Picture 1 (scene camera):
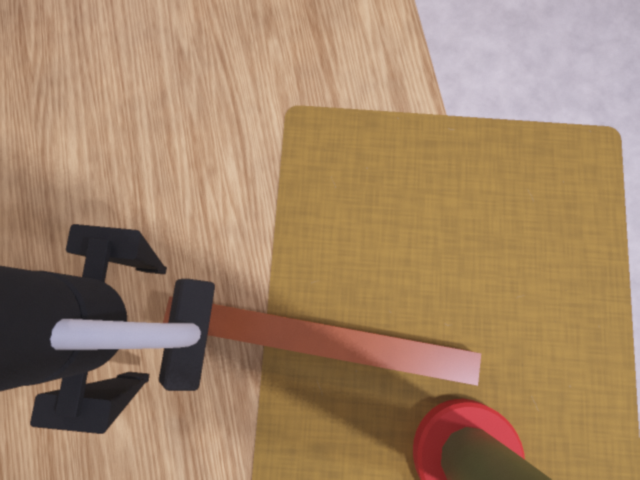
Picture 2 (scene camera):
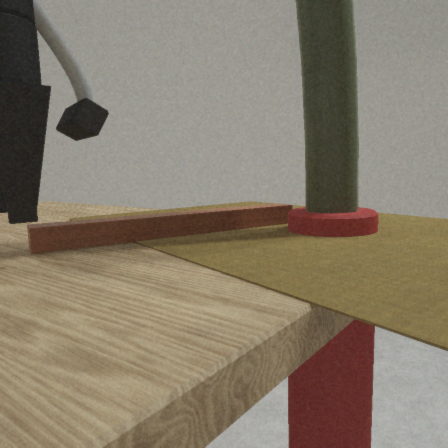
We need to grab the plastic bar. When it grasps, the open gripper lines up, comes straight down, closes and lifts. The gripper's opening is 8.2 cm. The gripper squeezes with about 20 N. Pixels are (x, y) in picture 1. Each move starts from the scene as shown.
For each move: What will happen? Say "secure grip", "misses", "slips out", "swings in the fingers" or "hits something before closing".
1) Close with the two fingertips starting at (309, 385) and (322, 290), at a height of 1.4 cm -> secure grip
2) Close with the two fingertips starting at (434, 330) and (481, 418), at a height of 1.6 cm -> swings in the fingers
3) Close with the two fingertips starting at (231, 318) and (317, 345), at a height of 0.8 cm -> hits something before closing
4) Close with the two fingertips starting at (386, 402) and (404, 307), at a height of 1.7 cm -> secure grip
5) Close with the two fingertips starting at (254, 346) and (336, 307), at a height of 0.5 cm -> hits something before closing
